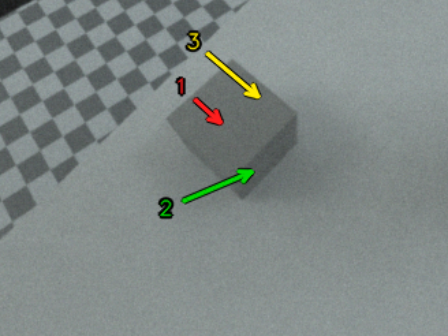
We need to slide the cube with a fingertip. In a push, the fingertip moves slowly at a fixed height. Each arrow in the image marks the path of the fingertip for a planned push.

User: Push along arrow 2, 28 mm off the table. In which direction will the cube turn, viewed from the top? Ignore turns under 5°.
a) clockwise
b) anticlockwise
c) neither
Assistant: b
